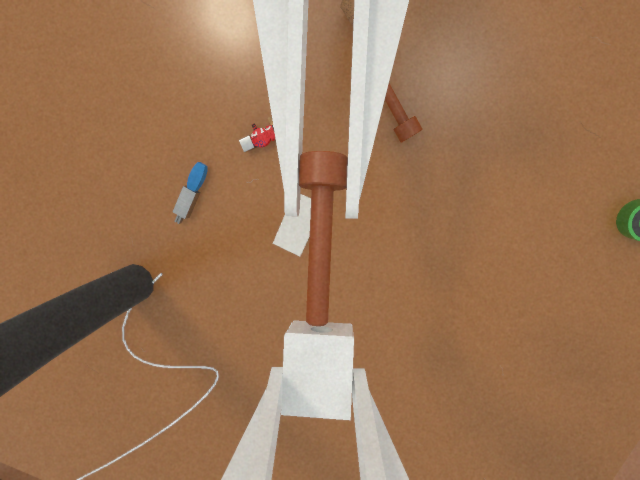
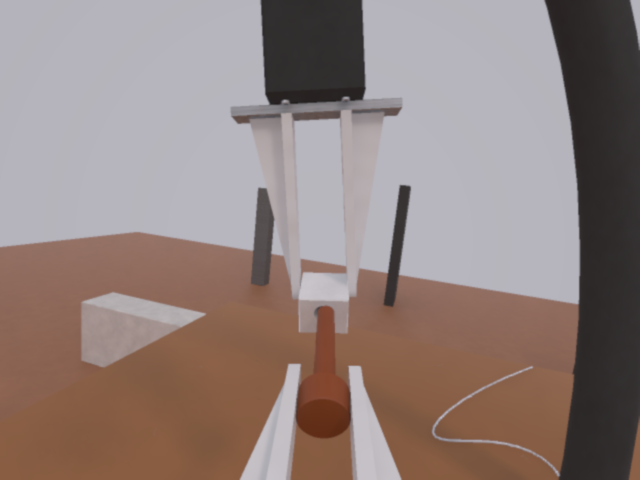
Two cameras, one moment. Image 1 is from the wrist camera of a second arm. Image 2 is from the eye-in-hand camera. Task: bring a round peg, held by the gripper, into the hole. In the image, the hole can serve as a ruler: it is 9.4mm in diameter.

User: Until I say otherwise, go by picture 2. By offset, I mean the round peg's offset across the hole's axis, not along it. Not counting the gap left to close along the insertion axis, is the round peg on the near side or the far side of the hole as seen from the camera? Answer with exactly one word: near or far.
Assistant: near
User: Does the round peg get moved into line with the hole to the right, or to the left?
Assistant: left
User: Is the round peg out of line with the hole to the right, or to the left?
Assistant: right
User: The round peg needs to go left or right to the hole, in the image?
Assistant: Left
